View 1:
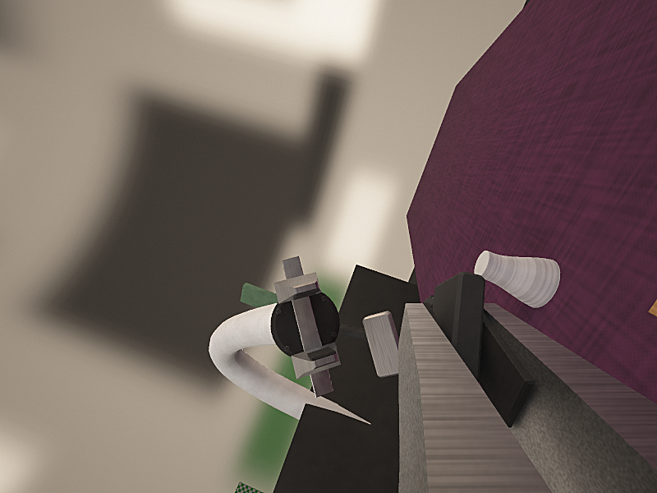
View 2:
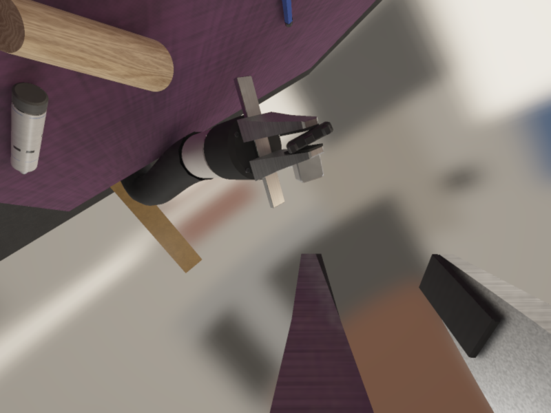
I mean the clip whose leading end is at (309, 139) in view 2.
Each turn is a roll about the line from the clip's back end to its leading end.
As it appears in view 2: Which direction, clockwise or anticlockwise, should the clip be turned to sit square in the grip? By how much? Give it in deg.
14° clockwise
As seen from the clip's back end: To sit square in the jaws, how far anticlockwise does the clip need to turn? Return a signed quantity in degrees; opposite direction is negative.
14
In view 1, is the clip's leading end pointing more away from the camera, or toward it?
away
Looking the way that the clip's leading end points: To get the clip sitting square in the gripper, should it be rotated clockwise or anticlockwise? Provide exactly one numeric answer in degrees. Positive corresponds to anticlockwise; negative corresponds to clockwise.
14
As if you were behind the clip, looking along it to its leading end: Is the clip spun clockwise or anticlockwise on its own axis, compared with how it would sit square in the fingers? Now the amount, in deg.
14° clockwise
